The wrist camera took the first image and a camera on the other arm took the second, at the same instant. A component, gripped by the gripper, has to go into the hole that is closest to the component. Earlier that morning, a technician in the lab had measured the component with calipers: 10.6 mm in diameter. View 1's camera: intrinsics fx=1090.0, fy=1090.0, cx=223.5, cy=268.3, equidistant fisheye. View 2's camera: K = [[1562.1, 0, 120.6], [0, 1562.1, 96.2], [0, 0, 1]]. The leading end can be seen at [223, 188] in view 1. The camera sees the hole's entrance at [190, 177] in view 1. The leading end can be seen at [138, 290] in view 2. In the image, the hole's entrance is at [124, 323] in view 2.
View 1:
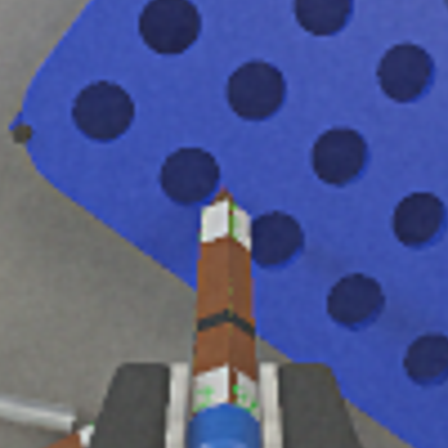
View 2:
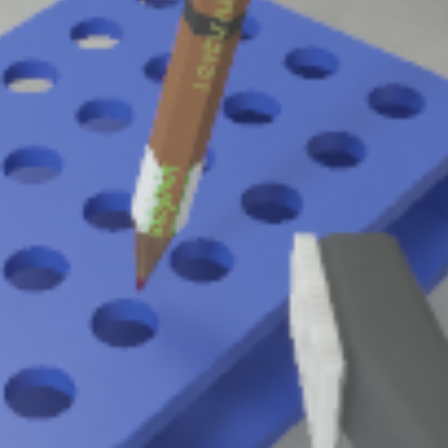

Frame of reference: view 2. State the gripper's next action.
Swing the component's rear end 11° to the left and 5° away from the viewer, pivoting on its leading end. Move the component 2.8 mm to the left and 7.1 mm toward the viewer. Then slide it straight in.
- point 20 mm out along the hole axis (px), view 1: [195, 192]
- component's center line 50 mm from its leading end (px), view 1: [223, 286]
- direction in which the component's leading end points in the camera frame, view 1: [0.00, -0.41, 0.91]
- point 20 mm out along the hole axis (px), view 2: [123, 246]
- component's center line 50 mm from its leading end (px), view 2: [189, 104]
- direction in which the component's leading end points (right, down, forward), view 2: [-0.17, 0.74, 0.65]
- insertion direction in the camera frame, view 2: [0.01, 0.81, 0.59]
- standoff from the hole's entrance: 1.9 mm
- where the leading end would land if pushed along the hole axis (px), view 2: [138, 297]
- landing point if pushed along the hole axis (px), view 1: [223, 187]
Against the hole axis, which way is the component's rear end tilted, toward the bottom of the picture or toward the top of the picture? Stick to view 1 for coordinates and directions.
down
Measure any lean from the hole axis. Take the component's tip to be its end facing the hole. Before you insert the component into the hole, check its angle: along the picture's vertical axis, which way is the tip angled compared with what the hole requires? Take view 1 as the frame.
Up
